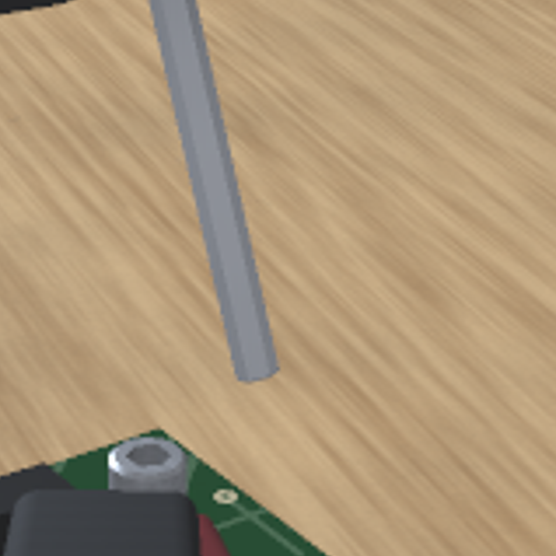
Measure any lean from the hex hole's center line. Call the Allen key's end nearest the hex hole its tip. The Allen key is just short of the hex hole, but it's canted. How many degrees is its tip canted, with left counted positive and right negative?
-15°

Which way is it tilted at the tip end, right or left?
right

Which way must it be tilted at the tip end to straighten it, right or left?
left

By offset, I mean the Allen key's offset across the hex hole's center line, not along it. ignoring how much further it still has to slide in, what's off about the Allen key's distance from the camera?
it's too close

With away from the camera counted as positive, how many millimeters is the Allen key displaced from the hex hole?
-1.1 mm

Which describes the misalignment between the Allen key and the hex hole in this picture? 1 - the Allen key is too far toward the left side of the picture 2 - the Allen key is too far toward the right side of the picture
2

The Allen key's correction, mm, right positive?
-8.1 mm

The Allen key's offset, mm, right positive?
8.1 mm

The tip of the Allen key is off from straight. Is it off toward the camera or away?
toward
